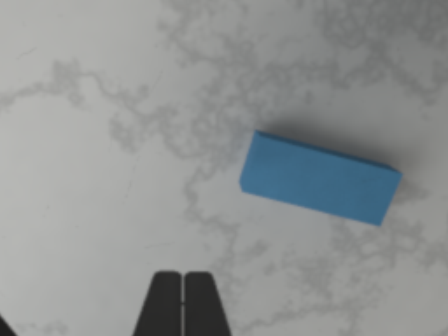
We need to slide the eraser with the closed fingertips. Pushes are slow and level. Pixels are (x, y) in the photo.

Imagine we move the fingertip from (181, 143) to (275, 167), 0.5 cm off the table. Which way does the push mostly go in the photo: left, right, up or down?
right

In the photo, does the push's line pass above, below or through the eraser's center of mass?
Through it

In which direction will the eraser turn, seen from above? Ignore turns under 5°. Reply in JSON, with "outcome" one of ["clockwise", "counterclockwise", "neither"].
{"outcome": "neither"}
